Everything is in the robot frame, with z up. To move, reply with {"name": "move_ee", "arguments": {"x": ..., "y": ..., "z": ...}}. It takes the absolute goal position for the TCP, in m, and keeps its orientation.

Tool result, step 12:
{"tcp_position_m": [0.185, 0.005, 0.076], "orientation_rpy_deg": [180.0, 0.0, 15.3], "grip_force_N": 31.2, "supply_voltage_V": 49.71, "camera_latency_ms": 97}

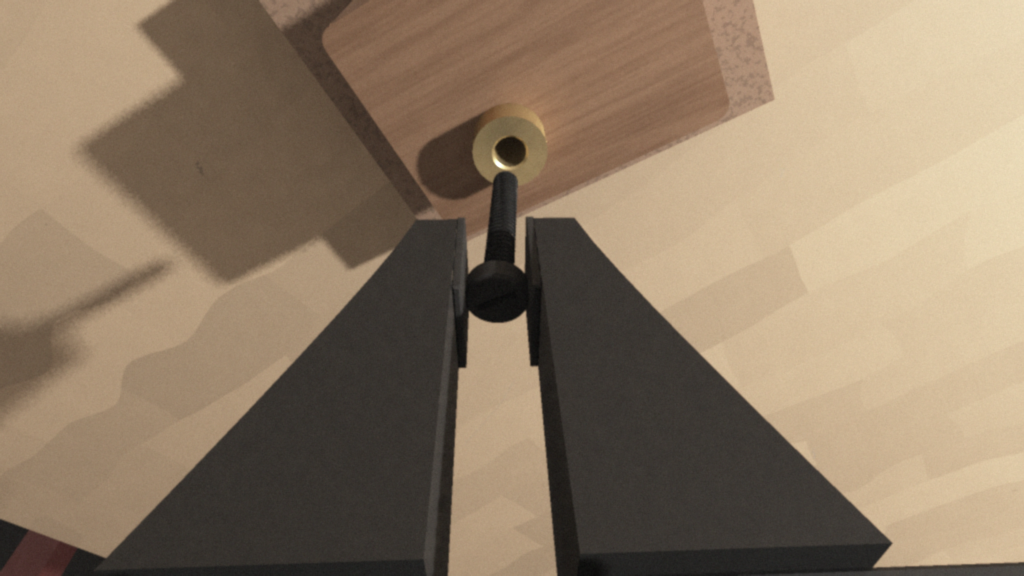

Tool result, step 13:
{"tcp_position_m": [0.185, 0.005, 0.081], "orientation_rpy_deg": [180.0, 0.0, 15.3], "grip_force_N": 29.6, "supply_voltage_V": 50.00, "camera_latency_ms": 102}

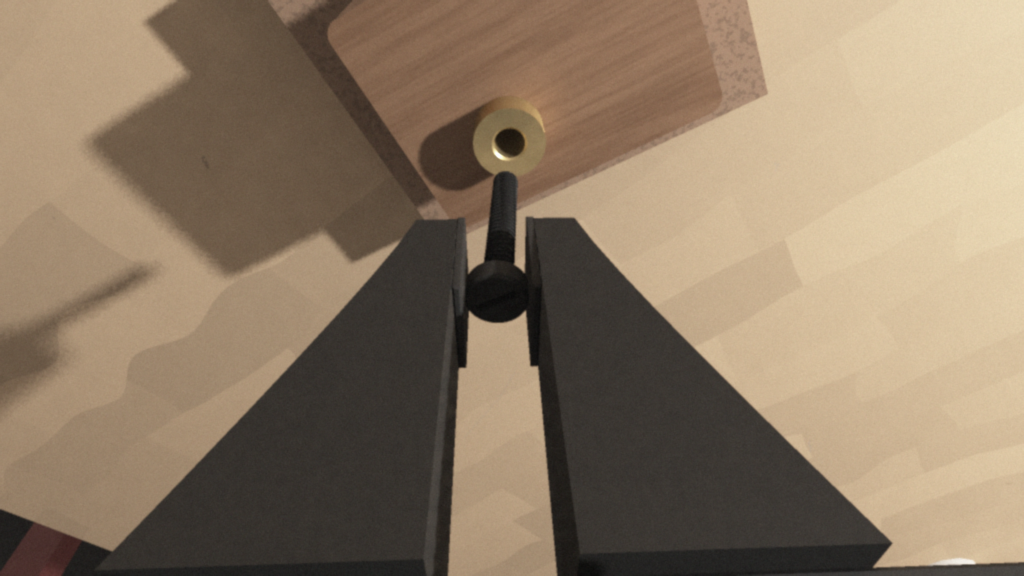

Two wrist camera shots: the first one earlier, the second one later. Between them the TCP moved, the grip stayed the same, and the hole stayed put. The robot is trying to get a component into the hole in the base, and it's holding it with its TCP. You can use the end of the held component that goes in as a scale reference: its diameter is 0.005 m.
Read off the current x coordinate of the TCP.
0.185 m

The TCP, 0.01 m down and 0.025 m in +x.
{"name": "move_ee", "arguments": {"x": 0.210, "y": 0.005, "z": 0.071}}
